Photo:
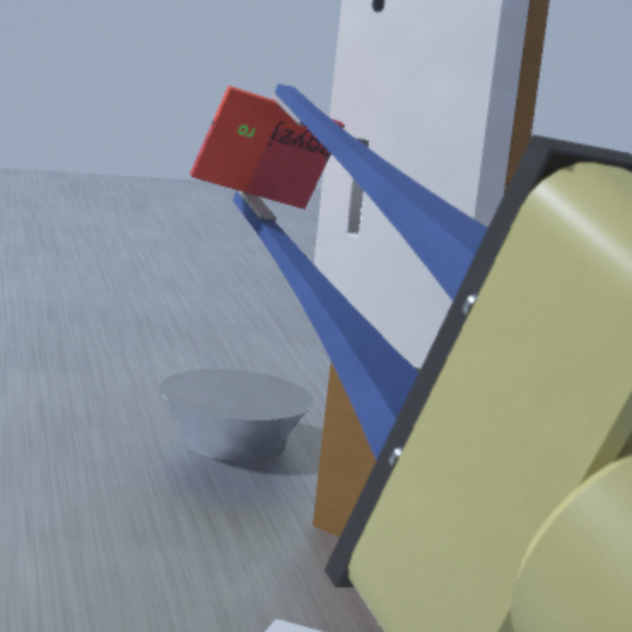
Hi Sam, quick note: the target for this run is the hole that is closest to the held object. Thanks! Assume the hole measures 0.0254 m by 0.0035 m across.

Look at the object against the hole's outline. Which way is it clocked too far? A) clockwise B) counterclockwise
A
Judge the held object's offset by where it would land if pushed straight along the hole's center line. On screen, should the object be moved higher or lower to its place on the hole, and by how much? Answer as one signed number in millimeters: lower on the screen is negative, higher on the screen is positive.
-6 mm
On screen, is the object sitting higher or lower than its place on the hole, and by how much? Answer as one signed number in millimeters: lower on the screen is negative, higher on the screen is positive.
+6 mm
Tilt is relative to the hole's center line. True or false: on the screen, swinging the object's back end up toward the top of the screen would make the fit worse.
True
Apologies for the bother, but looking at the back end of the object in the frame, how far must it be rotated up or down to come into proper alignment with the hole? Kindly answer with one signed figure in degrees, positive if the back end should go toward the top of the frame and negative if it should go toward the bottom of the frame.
-21.0°
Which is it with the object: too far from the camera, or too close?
Too close to the camera, 4 mm.
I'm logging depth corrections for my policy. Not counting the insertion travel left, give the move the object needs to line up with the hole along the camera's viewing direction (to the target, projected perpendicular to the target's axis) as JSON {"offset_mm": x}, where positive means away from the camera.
{"offset_mm": 4}
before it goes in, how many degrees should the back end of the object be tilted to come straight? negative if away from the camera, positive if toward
+26.0°
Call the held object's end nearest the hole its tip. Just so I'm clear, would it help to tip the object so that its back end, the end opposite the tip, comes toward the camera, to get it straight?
Yes
